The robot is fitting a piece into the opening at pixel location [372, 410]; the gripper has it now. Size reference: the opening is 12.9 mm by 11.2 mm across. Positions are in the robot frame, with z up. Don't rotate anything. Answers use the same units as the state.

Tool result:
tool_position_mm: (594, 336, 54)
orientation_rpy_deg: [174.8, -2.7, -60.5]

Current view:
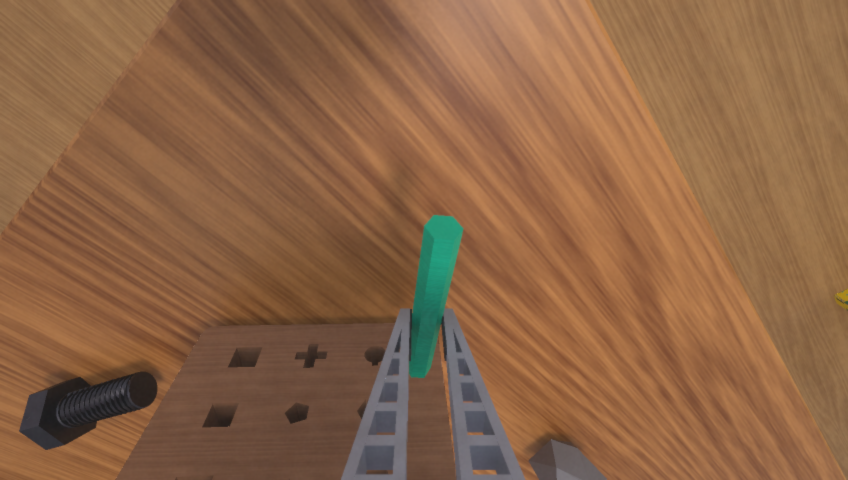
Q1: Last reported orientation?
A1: [174.8, -2.7, -60.5]

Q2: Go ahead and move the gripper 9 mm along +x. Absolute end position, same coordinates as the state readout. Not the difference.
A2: (603, 336, 54)
